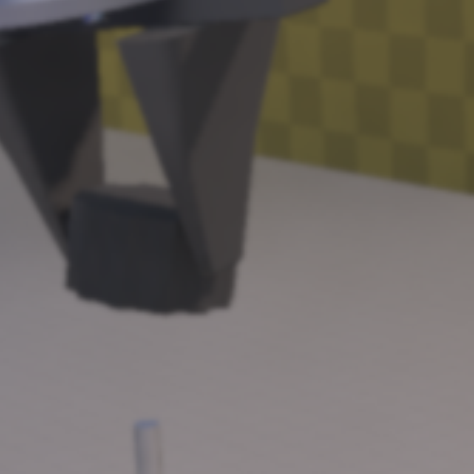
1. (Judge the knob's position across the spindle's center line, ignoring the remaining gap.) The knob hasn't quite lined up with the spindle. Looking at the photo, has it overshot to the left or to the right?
It has overshot to the right.
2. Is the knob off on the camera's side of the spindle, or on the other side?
the camera's side
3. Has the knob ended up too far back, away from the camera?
No
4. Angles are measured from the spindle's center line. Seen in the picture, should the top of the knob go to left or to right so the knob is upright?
left
